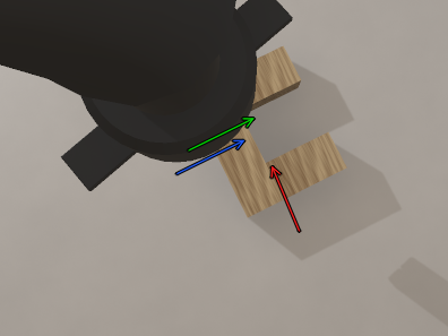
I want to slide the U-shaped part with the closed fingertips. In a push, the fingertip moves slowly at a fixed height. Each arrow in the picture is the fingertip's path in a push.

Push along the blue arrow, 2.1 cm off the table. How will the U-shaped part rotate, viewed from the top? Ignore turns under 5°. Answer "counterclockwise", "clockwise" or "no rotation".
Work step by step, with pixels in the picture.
The push goes from (176, 173) to (243, 140).
In the picture, it goes mostly right.
The center of mass is at (258, 135).
The push's line passes through the center of mass.
Pushing right, through the center of mass, slides it with almost no turn.
Answer: no rotation
